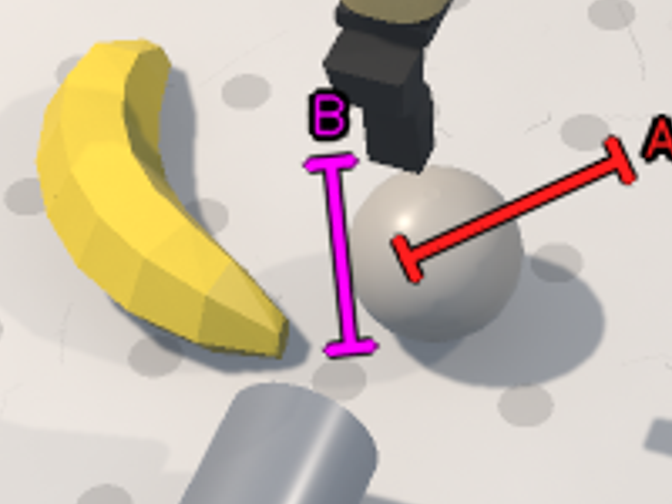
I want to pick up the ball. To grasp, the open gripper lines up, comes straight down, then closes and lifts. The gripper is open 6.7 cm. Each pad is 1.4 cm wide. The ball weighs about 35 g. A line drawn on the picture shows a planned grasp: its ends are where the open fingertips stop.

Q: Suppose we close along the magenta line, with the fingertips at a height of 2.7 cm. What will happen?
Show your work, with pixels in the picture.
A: Open fingertips: (330, 163) and (350, 348)
Way in: clear.
The fingers overlap it by 1.2 cm from their tips.
They meet a corner or a slope.
That's too steep for friction to hold.
Answer: It slips out as the fingers close.
